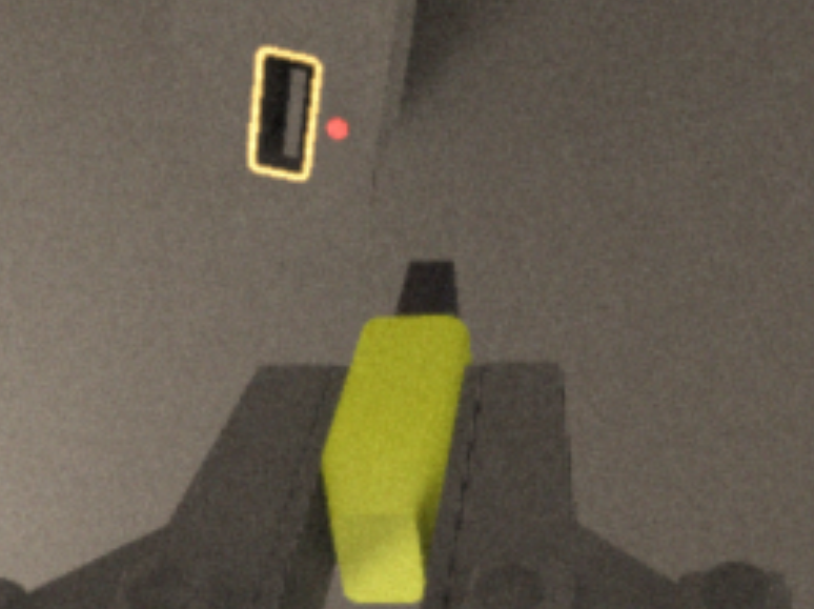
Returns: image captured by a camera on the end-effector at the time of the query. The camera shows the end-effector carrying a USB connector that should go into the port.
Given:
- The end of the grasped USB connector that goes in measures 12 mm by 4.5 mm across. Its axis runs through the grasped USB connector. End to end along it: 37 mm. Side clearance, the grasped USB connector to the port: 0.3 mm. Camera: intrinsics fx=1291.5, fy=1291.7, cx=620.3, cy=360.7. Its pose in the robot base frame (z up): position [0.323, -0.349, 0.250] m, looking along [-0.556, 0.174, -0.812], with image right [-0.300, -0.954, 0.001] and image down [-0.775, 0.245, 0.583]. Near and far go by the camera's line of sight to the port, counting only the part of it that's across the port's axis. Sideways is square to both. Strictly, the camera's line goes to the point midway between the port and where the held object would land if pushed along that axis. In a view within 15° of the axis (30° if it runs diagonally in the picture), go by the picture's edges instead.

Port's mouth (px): (284, 115)
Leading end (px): (437, 310)
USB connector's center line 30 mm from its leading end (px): (393, 498)
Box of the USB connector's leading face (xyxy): [409, 258, 464, 359]
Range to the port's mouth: 13.5 cm
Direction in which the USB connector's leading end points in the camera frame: [0.00, -0.55, 0.83]
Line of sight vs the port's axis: 28°
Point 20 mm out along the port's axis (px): (235, 214)
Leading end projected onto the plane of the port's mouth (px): (446, 266)
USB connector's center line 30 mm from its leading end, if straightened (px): (396, 509)

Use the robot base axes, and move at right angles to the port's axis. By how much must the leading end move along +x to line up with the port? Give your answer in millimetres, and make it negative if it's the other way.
21.2

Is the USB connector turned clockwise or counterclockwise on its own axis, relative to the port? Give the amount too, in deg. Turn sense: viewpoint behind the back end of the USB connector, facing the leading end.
Counterclockwise, 15°

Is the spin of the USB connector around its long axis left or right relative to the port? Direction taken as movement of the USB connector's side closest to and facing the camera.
Left

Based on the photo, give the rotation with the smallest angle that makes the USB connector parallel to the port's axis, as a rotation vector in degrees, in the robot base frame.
[0, -2, 0]

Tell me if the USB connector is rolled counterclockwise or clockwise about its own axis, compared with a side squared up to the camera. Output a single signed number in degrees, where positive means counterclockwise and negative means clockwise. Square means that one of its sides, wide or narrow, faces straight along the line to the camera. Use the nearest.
16

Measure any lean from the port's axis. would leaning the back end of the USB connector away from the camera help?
yes

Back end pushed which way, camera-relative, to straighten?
Away from the camera.

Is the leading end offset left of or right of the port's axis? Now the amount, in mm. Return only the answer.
Right, 20.3 mm

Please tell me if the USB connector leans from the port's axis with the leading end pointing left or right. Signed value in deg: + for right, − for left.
1

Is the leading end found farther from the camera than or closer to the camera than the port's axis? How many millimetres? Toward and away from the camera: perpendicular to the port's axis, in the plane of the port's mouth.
Farther, 10.7 mm

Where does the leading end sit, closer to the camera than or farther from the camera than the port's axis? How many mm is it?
Farther, 10.7 mm
